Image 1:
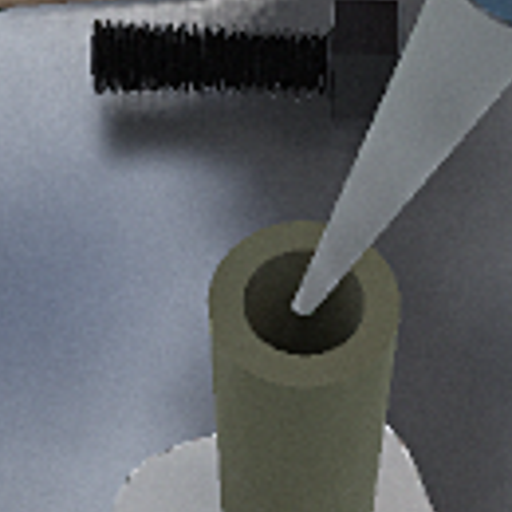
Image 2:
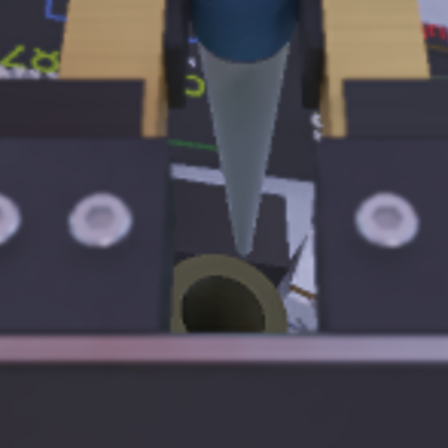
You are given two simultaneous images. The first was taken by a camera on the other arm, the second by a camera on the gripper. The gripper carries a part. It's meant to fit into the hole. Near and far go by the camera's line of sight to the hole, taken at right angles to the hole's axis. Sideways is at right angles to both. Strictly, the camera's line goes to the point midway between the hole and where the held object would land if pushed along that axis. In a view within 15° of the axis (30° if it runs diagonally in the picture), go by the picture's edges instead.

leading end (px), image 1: x=303, y=306
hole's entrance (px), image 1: x=304, y=302
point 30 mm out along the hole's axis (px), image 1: x=310, y=118
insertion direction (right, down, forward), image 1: [-0.06, 0.46, 0.89]
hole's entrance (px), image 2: x=223, y=314
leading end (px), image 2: x=243, y=248
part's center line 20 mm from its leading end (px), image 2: x=243, y=165
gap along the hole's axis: 8.4 mm
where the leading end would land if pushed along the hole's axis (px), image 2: x=225, y=280
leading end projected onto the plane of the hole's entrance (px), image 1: x=301, y=350
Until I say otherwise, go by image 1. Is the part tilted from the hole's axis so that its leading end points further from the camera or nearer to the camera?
nearer
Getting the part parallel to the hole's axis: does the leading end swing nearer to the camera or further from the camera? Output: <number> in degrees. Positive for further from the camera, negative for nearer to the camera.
4
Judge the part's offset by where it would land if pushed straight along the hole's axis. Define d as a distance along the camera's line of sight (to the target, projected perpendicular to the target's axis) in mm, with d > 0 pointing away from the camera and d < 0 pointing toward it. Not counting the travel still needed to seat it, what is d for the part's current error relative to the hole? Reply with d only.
-5.4
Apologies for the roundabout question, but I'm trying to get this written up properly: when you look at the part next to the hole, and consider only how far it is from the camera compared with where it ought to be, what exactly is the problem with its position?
It's too close to the camera
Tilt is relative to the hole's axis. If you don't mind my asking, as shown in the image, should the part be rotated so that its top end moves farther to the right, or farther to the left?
Its top end should move 18° farther to the left.
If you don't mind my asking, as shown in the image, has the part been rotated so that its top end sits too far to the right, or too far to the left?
Its top end sits 18° too far to the right.
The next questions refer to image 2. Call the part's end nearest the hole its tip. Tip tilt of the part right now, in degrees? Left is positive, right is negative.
-15°
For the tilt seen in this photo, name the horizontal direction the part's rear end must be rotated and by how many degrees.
Right, 15°
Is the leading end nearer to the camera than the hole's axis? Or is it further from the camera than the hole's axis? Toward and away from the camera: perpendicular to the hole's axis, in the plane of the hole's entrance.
further
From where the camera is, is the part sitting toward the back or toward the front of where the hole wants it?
back
